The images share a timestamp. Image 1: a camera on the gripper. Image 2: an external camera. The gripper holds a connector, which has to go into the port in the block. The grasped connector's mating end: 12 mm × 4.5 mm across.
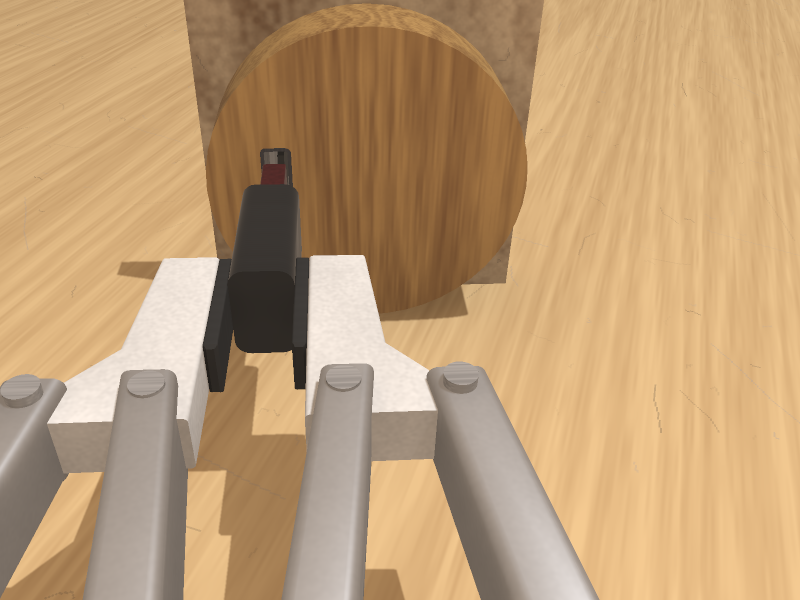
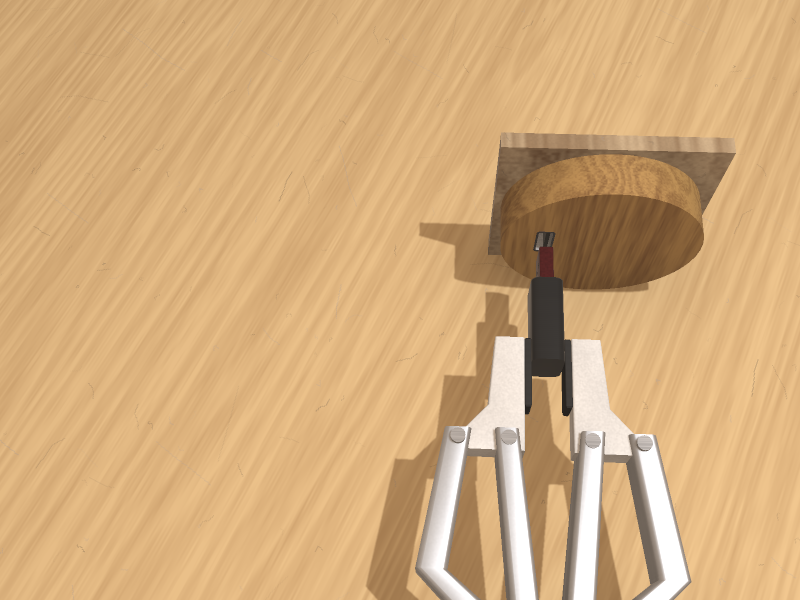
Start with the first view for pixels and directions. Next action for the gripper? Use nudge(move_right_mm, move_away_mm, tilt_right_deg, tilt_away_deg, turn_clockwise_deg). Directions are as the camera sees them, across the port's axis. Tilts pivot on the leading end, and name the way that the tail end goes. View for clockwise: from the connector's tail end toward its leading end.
nudge(0.0, -0.1, 0, 0, 0)
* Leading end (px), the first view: (276, 190)
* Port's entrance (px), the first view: (277, 178)
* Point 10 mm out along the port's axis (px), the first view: (274, 203)
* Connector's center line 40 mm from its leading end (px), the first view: (264, 312)
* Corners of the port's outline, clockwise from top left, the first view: (263, 151), (287, 151), (290, 204), (267, 205)
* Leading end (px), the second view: (544, 254)
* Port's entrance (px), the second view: (544, 241)
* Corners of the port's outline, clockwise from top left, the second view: (539, 232), (553, 233), (549, 250), (535, 250)
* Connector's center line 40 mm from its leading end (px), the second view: (546, 367)
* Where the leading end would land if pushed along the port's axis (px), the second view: (544, 241)
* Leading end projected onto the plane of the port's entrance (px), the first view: (277, 179)
